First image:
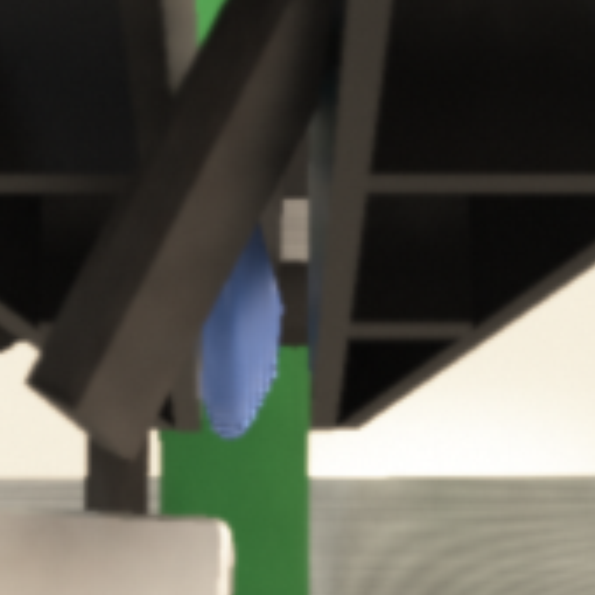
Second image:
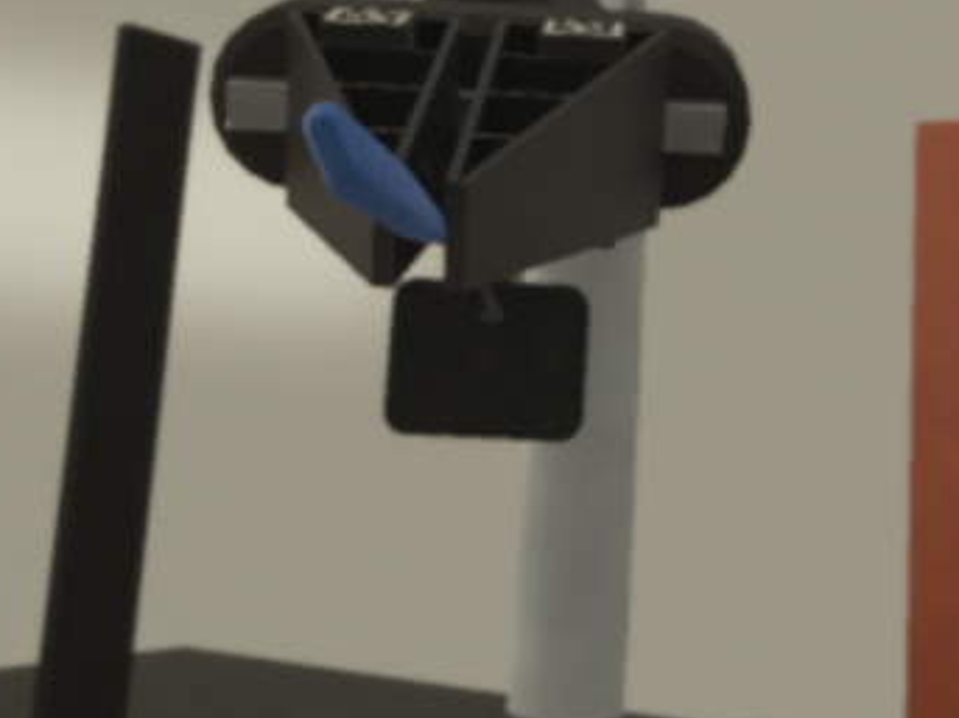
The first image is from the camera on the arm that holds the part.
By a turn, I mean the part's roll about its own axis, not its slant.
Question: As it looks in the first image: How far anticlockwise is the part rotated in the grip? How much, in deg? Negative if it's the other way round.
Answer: -28
